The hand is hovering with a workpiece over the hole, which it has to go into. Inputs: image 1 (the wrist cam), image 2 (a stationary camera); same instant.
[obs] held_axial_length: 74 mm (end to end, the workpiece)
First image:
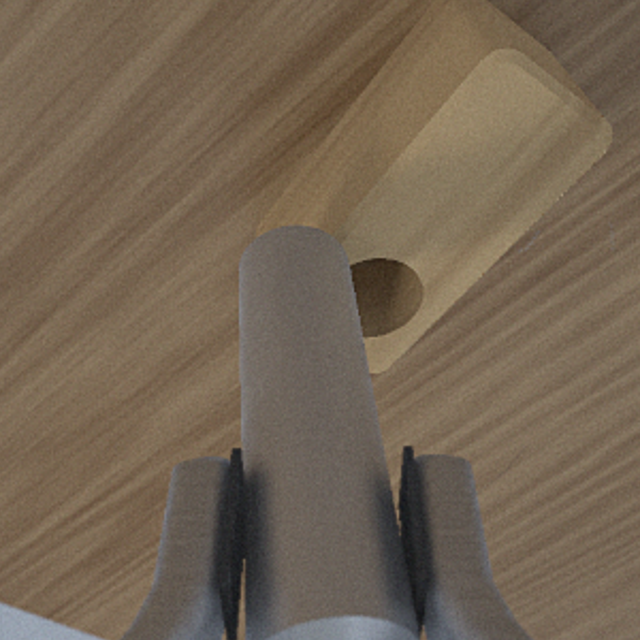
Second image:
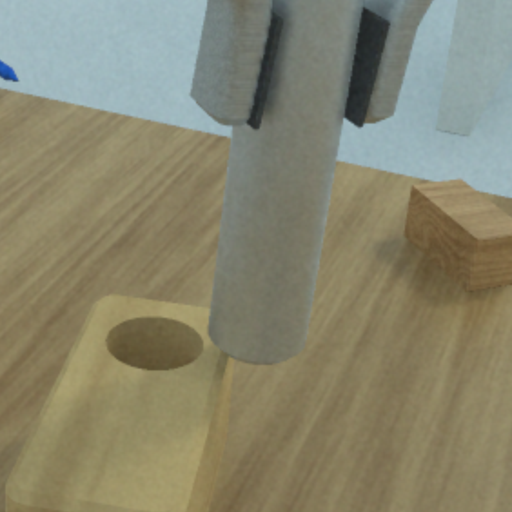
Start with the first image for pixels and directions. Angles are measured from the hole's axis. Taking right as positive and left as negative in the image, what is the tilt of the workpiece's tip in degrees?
2°
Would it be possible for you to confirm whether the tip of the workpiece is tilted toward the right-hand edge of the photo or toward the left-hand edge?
It is tilted toward the right-hand edge.
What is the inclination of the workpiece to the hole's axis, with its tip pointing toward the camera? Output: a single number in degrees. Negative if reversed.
-1
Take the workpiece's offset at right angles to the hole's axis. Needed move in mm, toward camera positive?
-15.4 mm
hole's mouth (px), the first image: (373, 299)
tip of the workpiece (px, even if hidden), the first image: (293, 264)
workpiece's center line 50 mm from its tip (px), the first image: (317, 500)
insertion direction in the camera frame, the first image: [-0.15, -0.65, 0.74]
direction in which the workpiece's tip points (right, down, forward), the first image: [-0.11, -0.65, 0.75]
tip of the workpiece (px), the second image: (255, 343)
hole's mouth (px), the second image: (154, 342)
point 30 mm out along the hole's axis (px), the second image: (161, 207)
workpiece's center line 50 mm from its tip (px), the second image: (290, 100)
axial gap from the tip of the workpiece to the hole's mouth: 4.0 mm
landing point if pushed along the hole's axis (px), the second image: (253, 360)
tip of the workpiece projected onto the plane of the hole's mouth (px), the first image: (291, 250)
